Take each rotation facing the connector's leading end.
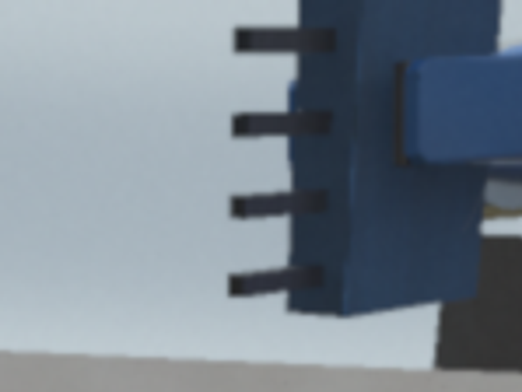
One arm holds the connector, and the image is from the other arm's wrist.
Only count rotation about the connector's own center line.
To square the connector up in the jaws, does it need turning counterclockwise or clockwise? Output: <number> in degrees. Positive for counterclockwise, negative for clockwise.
+5
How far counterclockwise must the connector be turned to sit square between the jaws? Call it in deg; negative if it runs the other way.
+5
